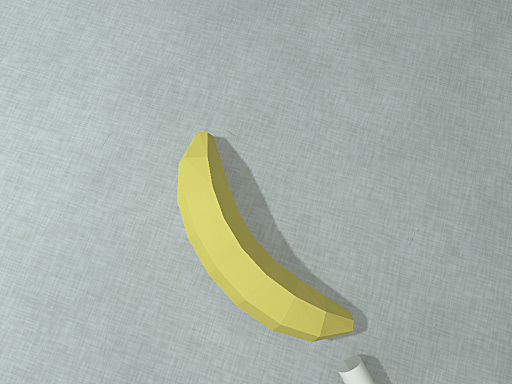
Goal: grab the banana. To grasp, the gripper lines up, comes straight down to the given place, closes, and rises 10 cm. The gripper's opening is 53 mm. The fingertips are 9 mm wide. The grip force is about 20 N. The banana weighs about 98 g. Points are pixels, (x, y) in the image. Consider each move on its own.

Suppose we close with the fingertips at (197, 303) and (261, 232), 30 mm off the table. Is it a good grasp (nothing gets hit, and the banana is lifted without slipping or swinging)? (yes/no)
no

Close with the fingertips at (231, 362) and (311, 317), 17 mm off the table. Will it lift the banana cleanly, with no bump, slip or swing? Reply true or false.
false

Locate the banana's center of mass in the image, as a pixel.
(241, 248)
